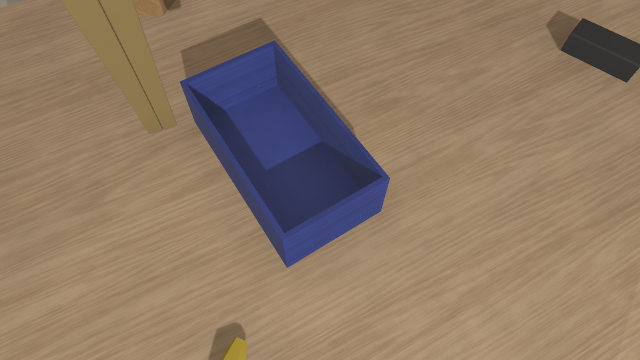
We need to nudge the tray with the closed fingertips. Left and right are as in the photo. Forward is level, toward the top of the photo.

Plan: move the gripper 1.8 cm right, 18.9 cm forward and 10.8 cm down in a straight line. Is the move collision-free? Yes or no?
Yes
